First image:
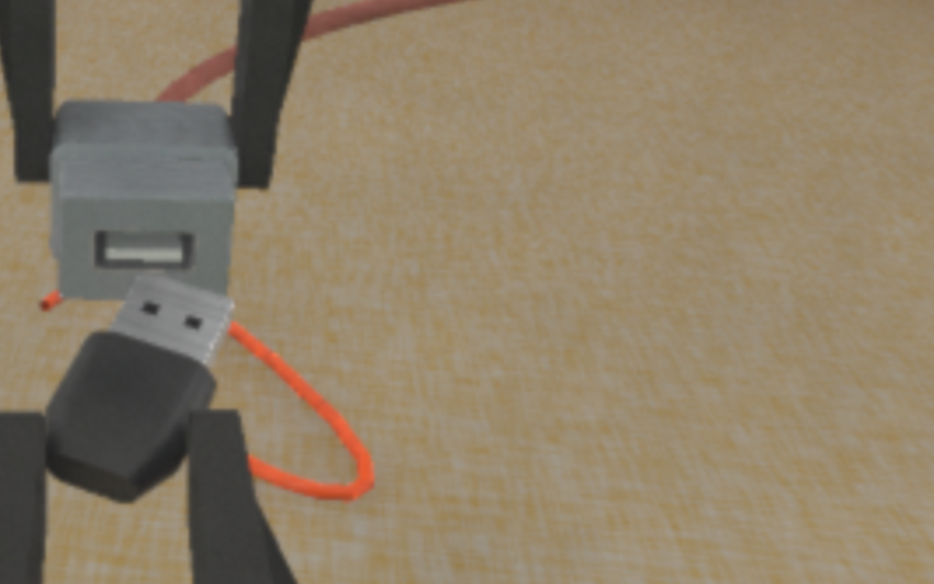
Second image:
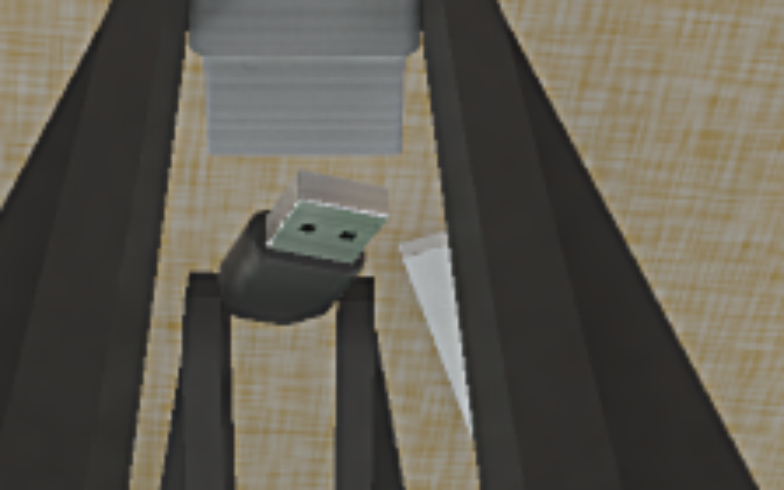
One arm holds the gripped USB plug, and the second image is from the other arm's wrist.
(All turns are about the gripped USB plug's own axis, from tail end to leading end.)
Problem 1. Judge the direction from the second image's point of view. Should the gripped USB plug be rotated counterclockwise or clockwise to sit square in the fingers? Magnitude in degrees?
Clockwise, 3 degrees
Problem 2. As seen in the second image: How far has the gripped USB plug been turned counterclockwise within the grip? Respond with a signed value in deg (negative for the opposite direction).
3
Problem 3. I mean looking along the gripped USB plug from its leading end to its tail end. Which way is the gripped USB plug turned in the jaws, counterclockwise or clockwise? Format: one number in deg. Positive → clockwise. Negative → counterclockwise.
-3
